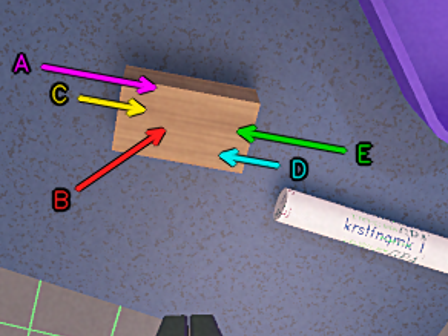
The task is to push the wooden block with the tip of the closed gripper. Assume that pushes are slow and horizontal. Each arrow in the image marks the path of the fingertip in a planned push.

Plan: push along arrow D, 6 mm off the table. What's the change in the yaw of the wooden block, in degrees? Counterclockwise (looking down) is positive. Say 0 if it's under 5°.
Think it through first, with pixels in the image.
The push goes from [277, 165] to [222, 155].
In the image, it goes mostly left.
The center of mass is at [184, 119].
The push's line passes below the center of mass.
Pushing left, below the center of mass, turns it clockwise.
Answer: -10
